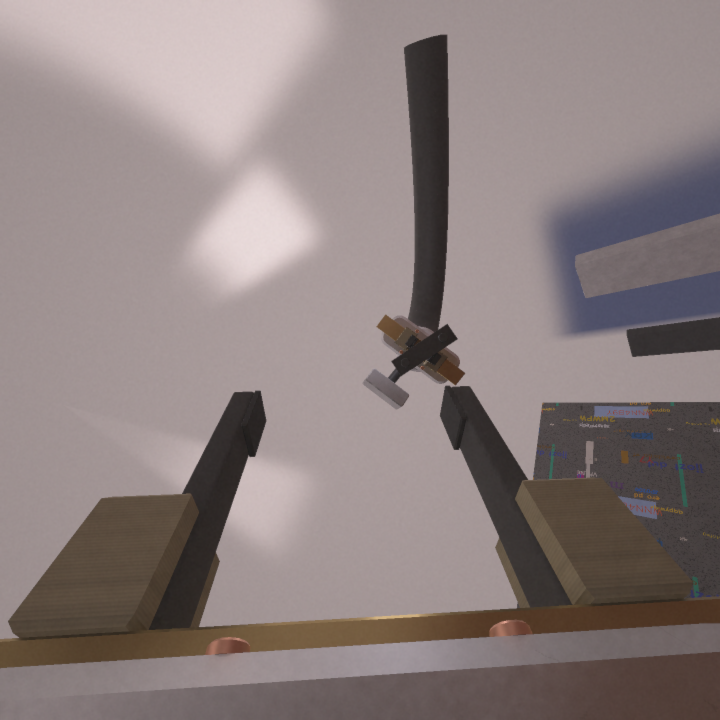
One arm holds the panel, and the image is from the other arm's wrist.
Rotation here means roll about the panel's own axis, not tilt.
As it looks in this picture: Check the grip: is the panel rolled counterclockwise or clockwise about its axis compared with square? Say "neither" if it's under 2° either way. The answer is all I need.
clockwise
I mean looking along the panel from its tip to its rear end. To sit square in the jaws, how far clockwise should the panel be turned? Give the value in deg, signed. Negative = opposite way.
-19
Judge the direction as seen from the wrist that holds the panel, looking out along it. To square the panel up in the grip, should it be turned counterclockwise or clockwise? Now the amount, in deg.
19° clockwise
